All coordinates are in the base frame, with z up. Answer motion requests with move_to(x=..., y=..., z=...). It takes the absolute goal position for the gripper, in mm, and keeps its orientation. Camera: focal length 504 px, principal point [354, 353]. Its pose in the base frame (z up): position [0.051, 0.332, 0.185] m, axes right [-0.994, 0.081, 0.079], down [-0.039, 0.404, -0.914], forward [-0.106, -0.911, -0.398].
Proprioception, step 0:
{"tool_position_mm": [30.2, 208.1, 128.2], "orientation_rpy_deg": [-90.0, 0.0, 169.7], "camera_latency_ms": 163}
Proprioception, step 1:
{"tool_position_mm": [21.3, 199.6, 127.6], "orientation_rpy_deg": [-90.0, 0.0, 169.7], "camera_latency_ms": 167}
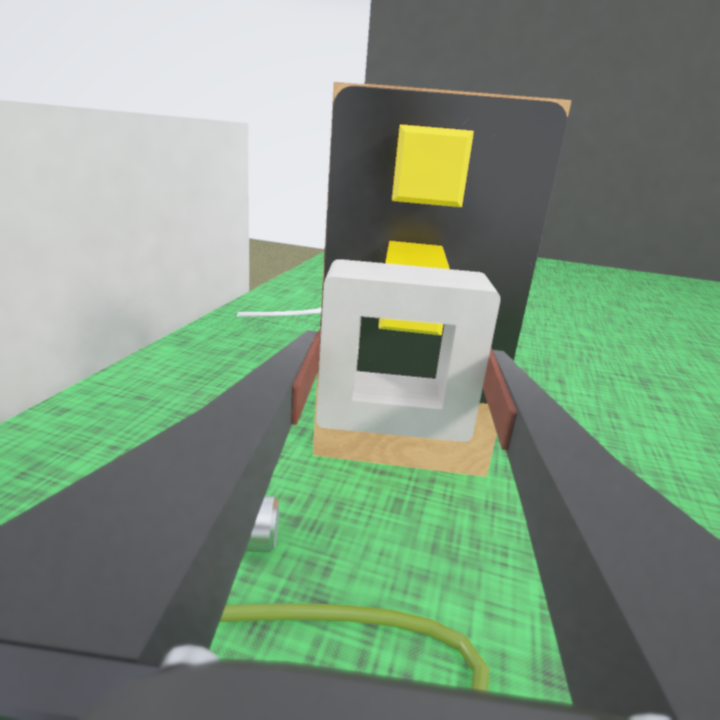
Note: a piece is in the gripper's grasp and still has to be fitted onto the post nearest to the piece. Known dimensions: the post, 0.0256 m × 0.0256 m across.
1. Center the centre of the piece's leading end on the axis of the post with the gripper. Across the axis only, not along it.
move_to(x=16.5, y=200.5, z=125.8)

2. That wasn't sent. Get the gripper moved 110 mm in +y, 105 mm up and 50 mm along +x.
move_to(x=71.3, y=309.6, z=232.6)
